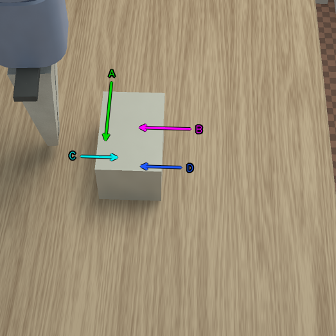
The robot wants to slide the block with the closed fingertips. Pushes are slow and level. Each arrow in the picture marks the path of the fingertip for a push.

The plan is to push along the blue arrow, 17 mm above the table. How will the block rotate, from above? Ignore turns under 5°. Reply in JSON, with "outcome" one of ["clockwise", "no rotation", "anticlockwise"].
{"outcome": "clockwise"}
